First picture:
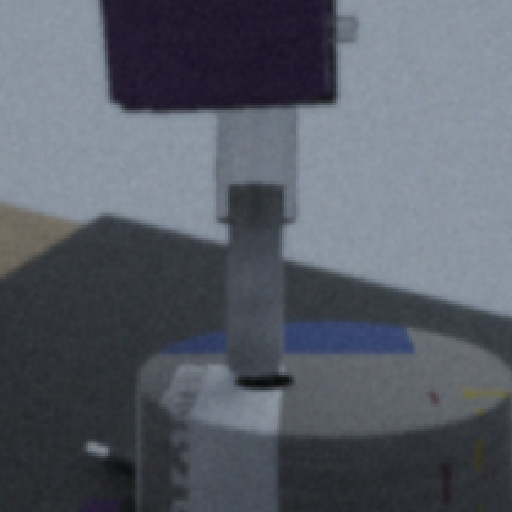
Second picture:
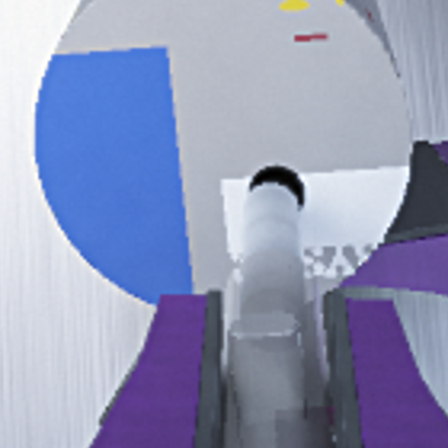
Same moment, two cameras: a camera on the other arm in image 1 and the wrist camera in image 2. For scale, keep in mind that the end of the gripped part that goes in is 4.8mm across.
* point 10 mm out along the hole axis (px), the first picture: [262, 259]
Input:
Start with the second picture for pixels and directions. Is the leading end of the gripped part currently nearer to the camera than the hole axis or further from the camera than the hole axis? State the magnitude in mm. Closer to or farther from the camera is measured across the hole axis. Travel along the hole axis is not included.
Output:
further, 0.9 mm
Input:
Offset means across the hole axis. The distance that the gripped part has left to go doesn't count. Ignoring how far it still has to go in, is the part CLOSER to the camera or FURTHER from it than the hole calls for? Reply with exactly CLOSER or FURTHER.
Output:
FURTHER
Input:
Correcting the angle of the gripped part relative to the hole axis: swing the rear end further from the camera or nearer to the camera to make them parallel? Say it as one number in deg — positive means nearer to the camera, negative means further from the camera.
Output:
-1.3
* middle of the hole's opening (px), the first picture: [264, 380]
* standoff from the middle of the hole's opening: 0.9 mm
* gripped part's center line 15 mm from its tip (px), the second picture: [273, 317]
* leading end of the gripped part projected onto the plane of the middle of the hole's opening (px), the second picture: [270, 203]
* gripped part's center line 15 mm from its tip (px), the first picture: [256, 188]
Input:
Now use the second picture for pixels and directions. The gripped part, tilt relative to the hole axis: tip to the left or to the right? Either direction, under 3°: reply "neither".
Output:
neither
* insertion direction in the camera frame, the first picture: [0.01, 1.00, -0.06]
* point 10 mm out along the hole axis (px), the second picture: [278, 261]
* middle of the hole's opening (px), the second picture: [276, 193]
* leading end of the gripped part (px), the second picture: [270, 209]
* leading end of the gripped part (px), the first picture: [254, 368]
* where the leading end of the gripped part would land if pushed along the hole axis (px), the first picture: [254, 378]
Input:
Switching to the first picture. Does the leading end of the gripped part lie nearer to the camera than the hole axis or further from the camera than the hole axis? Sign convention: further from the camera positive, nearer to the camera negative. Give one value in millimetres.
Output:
+0.6
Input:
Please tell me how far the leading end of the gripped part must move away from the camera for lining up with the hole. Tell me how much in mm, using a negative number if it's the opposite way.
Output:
-0.6
